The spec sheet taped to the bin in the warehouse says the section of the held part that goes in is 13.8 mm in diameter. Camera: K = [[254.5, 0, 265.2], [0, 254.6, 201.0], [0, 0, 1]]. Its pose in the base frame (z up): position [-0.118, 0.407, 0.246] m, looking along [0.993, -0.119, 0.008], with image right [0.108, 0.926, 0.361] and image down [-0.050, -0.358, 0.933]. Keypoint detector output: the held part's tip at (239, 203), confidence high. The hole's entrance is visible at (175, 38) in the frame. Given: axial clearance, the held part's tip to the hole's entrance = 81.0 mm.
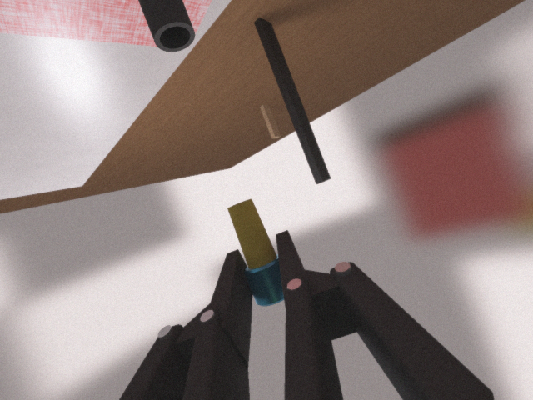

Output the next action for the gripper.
Tilt the held part's tail end 2° away from the viewer, pivoting on its tip. Then slide it straight in.
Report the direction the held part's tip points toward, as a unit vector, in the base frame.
[0.03, -0.02, -1.00]
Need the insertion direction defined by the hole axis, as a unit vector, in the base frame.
[0.00, 0.00, -1.00]
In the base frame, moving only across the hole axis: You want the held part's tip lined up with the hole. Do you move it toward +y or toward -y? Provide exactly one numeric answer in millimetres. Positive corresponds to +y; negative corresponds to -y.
-0.1
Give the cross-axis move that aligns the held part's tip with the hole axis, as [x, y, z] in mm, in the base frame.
[0.0, -0.1, 0.0]
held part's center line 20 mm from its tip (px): (255, 244)
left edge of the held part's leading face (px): (227, 208)
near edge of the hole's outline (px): (171, 27)
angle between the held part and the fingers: 71°
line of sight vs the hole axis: 55°
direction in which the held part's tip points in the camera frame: [-0.37, -0.93, 0.03]
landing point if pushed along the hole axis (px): (175, 38)
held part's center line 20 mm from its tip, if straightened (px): (255, 244)
